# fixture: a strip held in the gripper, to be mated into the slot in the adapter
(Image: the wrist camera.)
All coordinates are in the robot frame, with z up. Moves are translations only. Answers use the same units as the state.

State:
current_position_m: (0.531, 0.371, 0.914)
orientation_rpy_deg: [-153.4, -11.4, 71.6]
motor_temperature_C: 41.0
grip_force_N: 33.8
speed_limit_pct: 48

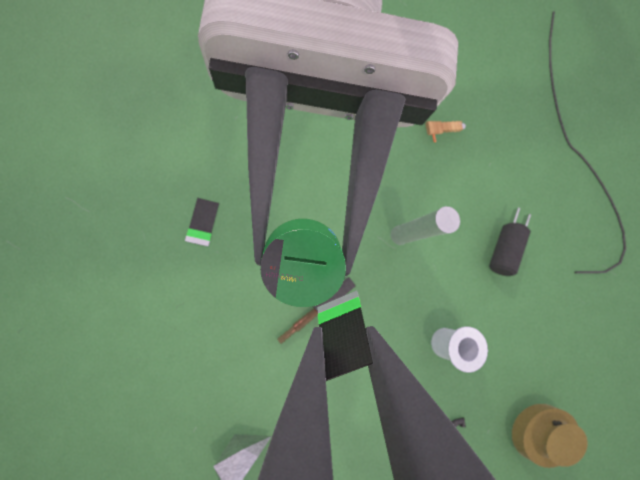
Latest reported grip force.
33.8 N
